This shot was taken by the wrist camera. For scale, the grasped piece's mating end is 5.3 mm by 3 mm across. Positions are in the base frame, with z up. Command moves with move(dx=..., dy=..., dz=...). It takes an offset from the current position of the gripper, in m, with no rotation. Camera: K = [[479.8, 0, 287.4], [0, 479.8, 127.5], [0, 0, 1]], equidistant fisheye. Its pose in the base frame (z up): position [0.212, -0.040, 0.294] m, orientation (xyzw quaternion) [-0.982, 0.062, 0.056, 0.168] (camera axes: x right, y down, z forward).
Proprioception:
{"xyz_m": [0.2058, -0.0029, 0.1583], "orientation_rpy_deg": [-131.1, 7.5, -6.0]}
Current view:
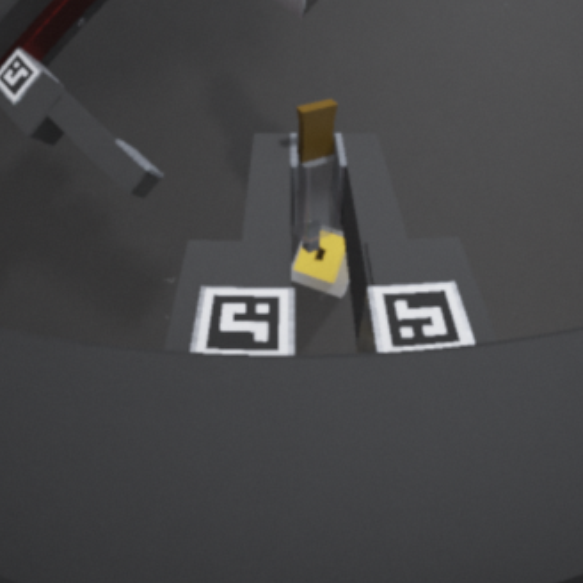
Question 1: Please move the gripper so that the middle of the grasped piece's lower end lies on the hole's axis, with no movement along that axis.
move(dx=0.0014, dy=-0.0006, dz=0.0000)

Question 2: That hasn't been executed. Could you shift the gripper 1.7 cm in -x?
move(dx=-0.0170, dy=0.0000, dz=0.0000)
